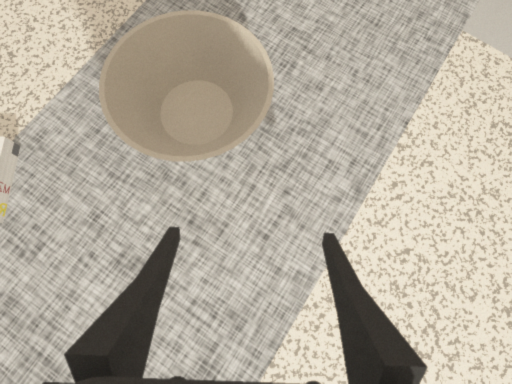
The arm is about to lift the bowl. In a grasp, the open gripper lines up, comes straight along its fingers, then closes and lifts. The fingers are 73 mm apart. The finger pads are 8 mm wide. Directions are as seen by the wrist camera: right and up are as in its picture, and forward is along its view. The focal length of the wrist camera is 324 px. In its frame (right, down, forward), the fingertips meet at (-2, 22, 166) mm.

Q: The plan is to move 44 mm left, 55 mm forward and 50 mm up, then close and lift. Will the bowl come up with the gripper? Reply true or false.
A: false

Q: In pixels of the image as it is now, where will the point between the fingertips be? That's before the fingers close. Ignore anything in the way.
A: (187, 150)

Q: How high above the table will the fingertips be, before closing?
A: 23 mm
